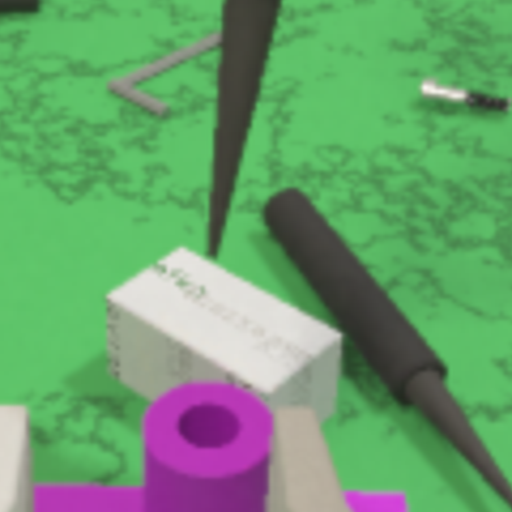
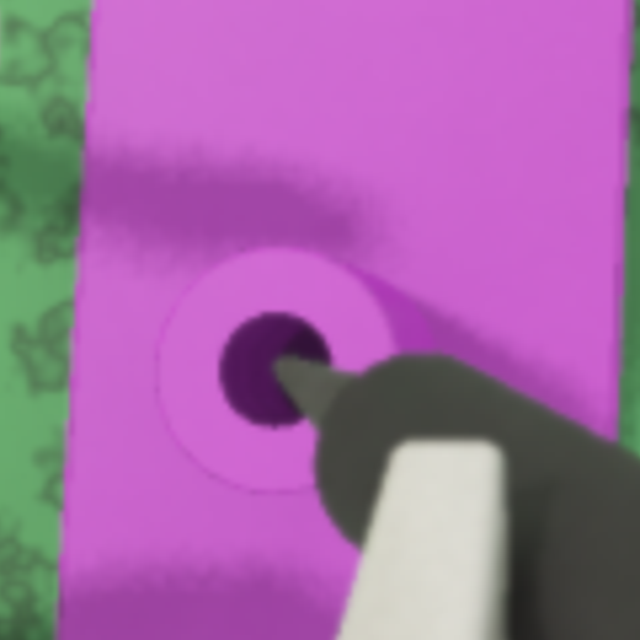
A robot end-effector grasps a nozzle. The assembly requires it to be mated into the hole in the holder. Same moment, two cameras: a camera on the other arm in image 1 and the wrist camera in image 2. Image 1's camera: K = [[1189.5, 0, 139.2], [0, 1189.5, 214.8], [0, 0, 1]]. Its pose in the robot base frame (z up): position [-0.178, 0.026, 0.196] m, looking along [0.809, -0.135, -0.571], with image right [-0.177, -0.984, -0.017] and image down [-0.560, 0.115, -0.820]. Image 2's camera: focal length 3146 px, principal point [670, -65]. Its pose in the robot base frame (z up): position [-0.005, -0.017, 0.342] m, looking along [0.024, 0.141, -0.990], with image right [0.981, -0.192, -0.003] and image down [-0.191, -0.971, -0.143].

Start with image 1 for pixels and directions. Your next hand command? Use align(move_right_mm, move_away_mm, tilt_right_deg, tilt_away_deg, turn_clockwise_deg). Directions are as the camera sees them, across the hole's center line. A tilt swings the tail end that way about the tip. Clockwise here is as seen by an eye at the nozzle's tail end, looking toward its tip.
align(0.2, -4.7, -7, -19, 0)
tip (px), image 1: [211, 257]
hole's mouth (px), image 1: [208, 425]
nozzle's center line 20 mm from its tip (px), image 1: [231, 130]
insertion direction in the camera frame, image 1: [0.02, 0.82, 0.57]
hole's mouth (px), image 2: [275, 370]
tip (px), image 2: [285, 367]
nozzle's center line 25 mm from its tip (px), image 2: [355, 415]
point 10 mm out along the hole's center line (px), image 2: [261, 369]
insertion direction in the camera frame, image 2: [0.00, 0.14, 0.99]
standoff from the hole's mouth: 31.2 mm
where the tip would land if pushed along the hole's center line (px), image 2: [328, 370]
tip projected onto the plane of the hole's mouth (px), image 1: [208, 405]
